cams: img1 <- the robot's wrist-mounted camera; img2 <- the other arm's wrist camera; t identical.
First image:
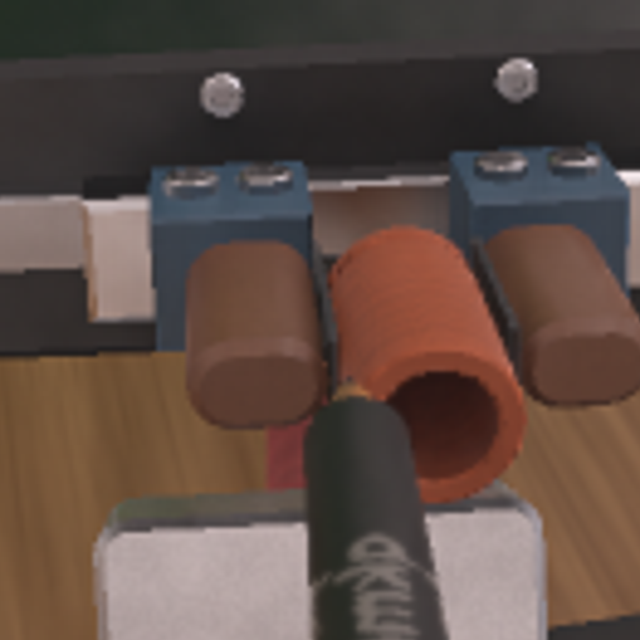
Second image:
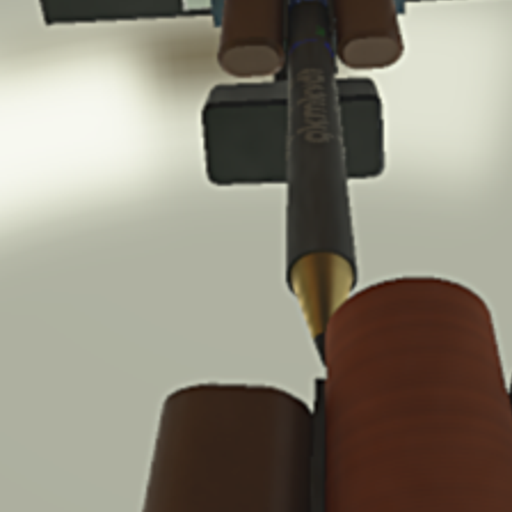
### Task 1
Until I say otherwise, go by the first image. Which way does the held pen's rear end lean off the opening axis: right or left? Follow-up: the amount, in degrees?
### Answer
1° left
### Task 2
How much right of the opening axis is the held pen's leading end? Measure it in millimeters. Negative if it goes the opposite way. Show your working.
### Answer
Leading end at (348, 381), opening at (438, 428)
Gap along the axis ≈ 0.6 mm
Pushed straight in, it lands at (347, 378)
Its miss has a component of 75.9 px left
Scale that way ≈ 11.69 px/mm
Offset = 75.9 / 11.69 = 6.5 mm
So: -6.5
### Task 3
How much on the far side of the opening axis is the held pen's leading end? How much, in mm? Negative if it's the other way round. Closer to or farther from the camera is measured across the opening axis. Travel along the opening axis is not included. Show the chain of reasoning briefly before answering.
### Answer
The first image: leading end at (348, 381), opening at (438, 428)
The second image: leading end at (326, 364), opening at (409, 331)
Let g be the gap along the axis, d the offset away from the first image's camera, and s the offset to the right in the first image
s ≈ -6.5 mm
In the first image it looks -6.0 mm out along the axis: 0.48 g + 0.88 d + 0.04 s = -6.0
In the second image it looks -2.5 mm out along the axis: 0.74 g + 0.63 d - 0.22 s = -2.5
Solving: g = 0.5 mm, d = -6.8 mm
So: -6.8
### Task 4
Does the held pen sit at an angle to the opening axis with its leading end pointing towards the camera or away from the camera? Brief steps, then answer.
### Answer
Leading end at (348, 381)
30 mm back along its center line: (367, 533)
If it were straight, that would be at (386, 568)
The difference has a component of 36.8 px towards the camera
At about 12.26 px/mm, that's 36.8 / 12.26 = 3.0 mm
Its rear end leans asin(3.0 / 30) = 6° that way, so its leading end points away from the camera
So: away
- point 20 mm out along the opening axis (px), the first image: (473, 547)
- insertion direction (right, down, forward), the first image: [-0.04, -0.27, 0.96]
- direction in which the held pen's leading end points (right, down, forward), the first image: [0.00, -0.18, 0.98]
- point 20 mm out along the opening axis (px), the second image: (395, 202)
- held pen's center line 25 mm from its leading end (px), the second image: (319, 223)
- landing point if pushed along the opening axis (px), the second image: (326, 368)
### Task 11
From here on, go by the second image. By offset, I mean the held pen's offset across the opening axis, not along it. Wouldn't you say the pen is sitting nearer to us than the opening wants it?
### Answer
No
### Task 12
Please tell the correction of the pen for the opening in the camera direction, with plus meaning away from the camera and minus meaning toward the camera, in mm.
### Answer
-4.9 mm
